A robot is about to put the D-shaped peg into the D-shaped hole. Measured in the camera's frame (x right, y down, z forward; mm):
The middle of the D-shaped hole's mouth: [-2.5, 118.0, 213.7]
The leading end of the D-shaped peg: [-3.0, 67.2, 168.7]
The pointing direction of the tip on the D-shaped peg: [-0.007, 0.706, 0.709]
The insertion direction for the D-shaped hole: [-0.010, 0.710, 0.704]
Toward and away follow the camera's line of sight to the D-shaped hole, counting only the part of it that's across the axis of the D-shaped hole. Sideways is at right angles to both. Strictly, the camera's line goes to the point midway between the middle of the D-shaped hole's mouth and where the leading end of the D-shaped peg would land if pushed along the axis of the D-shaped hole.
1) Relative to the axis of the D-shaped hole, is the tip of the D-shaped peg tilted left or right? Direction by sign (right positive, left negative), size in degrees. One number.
0
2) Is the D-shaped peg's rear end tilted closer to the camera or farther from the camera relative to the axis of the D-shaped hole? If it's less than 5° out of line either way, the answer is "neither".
neither
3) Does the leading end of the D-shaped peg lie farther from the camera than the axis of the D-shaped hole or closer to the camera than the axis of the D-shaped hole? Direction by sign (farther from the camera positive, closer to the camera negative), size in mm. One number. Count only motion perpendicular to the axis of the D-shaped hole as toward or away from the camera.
3.9
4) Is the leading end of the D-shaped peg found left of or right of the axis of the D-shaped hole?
Left
